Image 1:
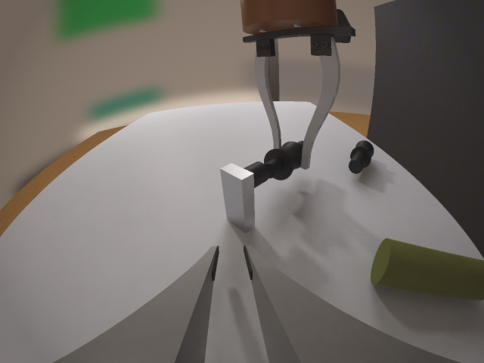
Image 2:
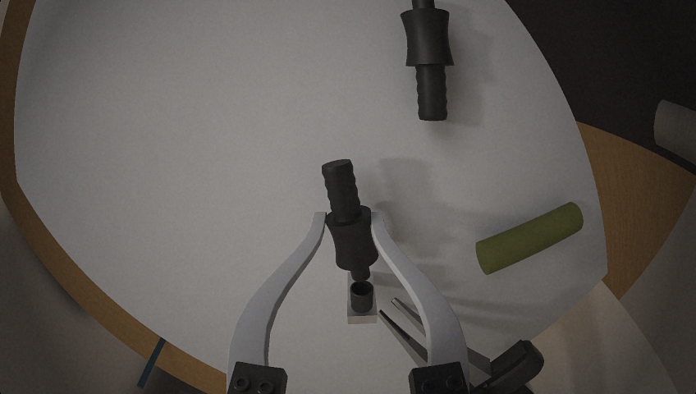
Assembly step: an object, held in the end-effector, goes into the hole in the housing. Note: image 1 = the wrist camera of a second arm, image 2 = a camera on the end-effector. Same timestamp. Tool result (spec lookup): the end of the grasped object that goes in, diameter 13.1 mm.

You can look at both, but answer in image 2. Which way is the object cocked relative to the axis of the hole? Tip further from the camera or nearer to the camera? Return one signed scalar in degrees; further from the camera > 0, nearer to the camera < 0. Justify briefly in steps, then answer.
If it were straight, the object would be seen about 46° from end-on
It's seen about 52° from end-on
Its rear end leans 52 - 46 = 6° further from the camera, so its tip points nearer to the camera
Answer: -6

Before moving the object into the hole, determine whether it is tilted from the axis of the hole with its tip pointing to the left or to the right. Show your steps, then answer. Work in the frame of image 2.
Tip at (361, 276)
50 mm back along its center line: (346, 211)
If it were straight, that would be at (360, 214)
The difference has a component of 13.8 px to the left
At about 1.69 px/mm, that's 13.8 / 1.69 = 8.2 mm
Its rear end leans asin(8.2 / 50) = 9° that way, so its tip points to the right
Answer: right

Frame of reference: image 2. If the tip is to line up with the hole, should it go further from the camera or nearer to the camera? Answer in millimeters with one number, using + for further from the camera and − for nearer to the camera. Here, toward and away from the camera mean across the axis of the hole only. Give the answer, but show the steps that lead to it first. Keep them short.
Image 2: tip at (361, 276), hole at (361, 287)
Image 1: tip at (268, 171), hole at (261, 171)
Let g be the gap along the axis, d the offset away from image 2's camera, and s the offset to the right in image 2
s ≈ -0.3 mm
In image 2 it looks 8.3 mm out along the axis: 0.68 g + 0.73 d = 8.3
In image 1 it looks 5.0 mm out along the axis: 0.77 g - 0.4 d + 0.5 s = 5.0
Solving: g = 8.5 mm, d = 3.5 mm
Answer: -3.5

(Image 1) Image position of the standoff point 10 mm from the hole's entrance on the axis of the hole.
(269, 166)

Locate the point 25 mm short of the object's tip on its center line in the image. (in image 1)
(282, 162)

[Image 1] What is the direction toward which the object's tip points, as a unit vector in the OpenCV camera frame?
[-0.61, 0.37, -0.70]

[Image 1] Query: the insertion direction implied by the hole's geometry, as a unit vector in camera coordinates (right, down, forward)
[-0.73, 0.40, -0.55]

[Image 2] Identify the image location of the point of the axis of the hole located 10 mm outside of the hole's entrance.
(361, 278)

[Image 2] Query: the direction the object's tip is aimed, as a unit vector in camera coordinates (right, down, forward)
[0.20, 0.92, 0.34]

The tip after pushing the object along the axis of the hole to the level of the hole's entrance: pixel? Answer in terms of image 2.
(361, 284)

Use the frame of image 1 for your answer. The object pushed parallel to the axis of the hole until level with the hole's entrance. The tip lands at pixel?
(261, 175)

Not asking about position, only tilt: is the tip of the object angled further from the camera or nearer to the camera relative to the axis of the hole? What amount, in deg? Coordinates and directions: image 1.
nearer, 11°

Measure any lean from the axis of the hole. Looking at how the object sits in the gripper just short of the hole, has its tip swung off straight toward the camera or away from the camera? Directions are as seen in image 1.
Its tip has swung 11° toward the camera.
